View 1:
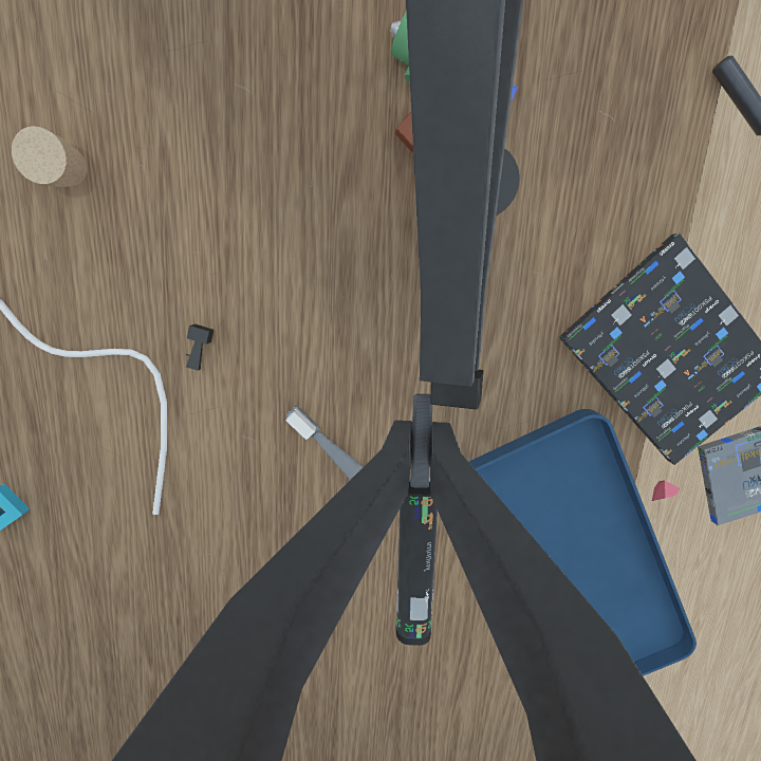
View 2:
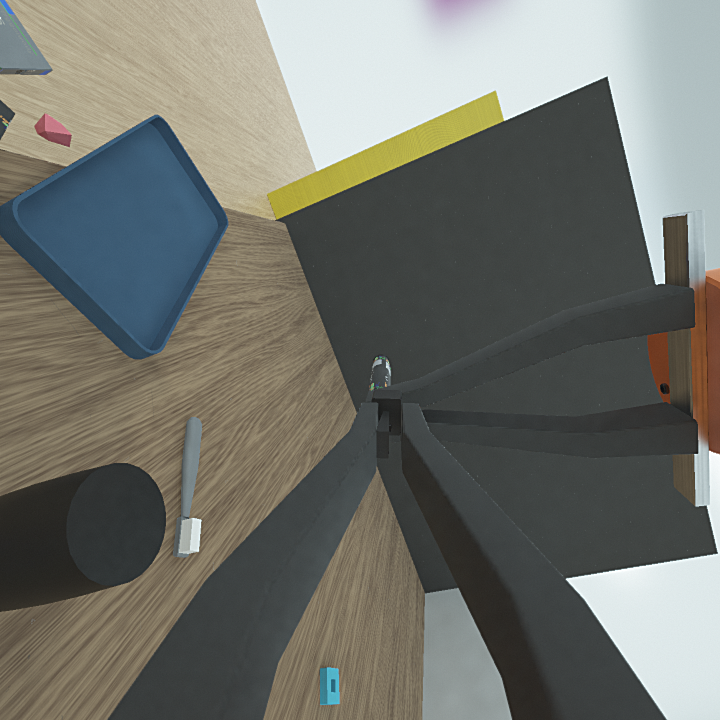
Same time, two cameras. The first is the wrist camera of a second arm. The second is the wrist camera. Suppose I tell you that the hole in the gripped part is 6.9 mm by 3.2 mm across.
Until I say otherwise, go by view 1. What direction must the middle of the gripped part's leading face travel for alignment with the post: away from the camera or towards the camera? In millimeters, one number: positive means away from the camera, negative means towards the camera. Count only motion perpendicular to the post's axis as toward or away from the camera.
+6
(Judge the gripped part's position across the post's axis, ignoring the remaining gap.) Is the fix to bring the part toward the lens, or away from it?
Away from the lens, 6 mm.
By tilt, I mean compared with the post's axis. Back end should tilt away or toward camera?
toward
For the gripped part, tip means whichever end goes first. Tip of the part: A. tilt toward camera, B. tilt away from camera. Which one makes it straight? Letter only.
B
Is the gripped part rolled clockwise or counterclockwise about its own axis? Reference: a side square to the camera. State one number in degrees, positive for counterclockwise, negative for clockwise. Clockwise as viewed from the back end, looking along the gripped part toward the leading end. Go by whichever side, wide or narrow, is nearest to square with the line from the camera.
-7
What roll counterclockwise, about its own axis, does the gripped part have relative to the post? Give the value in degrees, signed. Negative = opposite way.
-15
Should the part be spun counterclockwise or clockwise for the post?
Counterclockwise
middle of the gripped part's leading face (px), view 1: [456, 402]
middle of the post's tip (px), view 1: [423, 394]
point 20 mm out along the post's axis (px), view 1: [425, 334]
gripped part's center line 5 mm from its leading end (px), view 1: [457, 386]
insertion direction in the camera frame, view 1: [-0.01, 0.95, 0.32]
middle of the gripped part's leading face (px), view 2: [387, 407]
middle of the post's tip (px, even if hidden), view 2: [376, 433]
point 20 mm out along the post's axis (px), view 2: [374, 457]
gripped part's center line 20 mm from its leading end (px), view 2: [384, 429]
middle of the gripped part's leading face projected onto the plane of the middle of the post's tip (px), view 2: [387, 406]
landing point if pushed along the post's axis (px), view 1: [456, 403]
